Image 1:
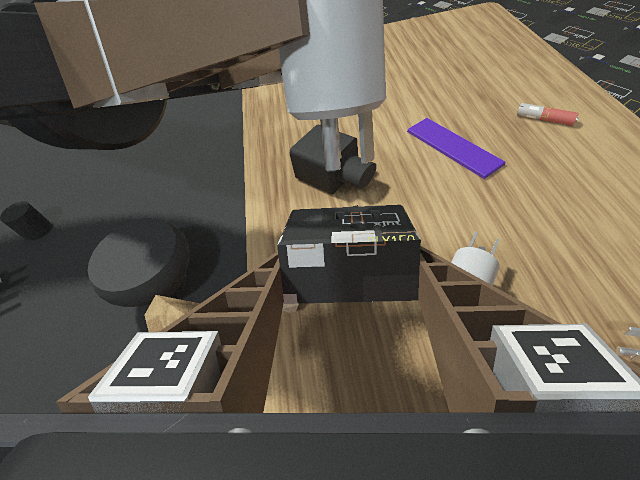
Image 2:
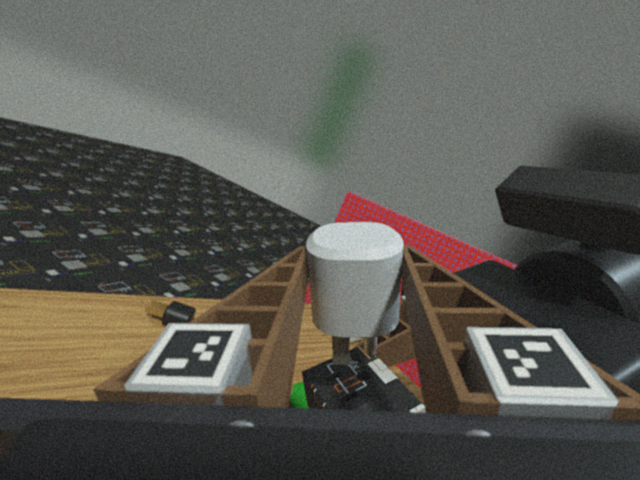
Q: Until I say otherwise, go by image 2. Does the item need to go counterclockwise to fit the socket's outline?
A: Yes
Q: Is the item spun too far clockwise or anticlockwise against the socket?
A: clockwise
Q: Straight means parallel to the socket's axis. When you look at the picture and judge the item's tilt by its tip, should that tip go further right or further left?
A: The tip should go further right.
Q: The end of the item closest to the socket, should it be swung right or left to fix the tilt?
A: It should be swung right.
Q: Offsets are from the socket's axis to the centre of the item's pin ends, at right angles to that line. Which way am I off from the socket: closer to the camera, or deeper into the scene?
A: Closer to the camera.
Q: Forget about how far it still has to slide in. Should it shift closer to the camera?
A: No
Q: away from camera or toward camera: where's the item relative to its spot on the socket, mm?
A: toward camera, 3.6 mm
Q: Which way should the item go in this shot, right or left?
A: It should go left.
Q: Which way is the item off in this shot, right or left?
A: It's off to the right.
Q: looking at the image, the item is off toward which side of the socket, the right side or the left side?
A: the right side
